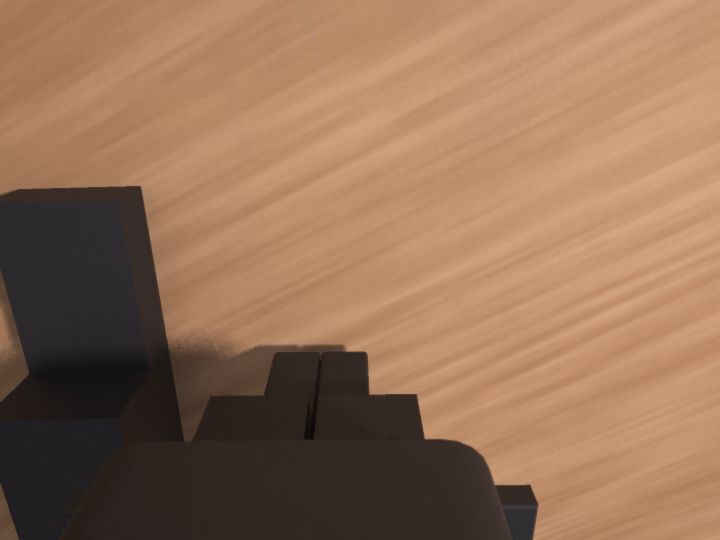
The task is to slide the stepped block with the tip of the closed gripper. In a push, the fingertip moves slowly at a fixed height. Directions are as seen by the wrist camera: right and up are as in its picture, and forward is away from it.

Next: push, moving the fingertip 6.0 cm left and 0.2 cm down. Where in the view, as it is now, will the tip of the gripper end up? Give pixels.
(113, 370)

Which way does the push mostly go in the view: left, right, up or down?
left

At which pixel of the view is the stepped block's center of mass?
(93, 382)

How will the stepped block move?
It slides along with almost no turn.

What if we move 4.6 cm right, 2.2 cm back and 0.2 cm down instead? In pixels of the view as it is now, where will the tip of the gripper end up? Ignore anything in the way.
(497, 388)

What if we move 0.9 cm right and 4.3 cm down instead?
(353, 510)

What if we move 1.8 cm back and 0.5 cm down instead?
(316, 395)
